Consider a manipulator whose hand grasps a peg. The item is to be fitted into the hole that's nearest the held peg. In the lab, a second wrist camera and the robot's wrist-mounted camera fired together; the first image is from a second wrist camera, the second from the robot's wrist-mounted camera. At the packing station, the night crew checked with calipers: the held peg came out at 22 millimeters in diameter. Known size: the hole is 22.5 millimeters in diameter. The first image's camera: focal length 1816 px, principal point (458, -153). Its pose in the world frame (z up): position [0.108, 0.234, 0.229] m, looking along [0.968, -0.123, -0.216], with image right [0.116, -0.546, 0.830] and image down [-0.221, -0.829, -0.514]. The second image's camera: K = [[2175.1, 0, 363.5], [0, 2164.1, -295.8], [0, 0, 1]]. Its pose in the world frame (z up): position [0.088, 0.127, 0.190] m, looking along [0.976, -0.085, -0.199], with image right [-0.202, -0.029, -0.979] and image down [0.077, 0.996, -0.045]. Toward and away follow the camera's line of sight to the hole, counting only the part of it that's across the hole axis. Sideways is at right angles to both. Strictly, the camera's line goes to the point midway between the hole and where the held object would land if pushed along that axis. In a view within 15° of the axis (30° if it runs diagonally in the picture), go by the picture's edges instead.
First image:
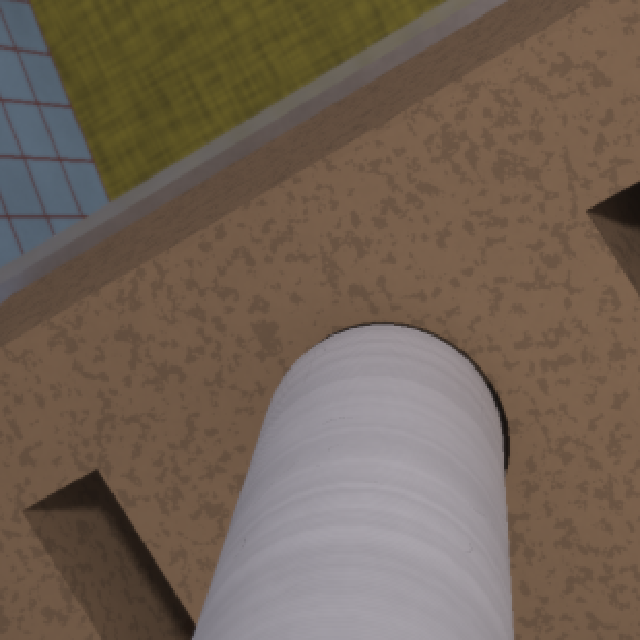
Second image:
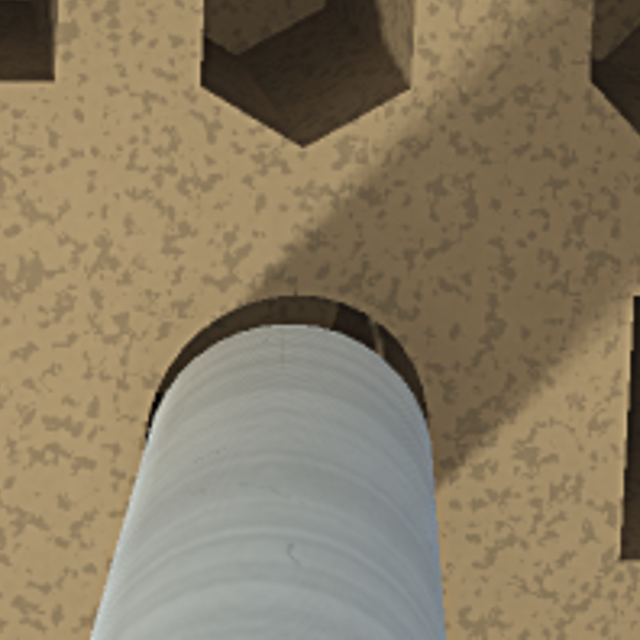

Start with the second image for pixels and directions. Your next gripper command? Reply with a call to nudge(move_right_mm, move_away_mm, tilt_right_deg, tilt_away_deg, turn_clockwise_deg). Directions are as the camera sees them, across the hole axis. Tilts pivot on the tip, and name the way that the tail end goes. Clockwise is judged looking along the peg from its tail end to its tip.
nudge(0.9, -0.6, 10, 5, 0)
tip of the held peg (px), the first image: (382, 444)
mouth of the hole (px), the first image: (391, 436)
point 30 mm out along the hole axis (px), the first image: (309, 607)
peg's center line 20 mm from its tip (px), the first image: (371, 531)
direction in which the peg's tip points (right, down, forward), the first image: [0.00, -0.02, 1.00]
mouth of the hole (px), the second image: (288, 436)
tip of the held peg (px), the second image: (289, 466)
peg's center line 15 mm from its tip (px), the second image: (281, 546)
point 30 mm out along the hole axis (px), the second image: (364, 605)
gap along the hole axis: 3.8 mm
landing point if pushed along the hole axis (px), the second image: (281, 447)
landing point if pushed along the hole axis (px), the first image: (391, 426)
